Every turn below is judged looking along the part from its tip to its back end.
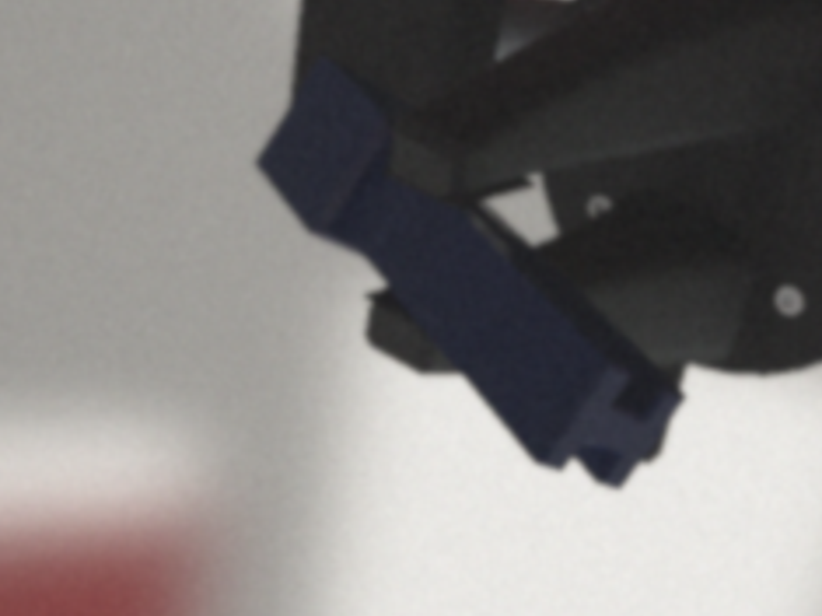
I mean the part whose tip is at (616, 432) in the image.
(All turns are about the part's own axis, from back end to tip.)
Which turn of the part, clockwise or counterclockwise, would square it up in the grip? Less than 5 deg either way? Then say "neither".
counterclockwise
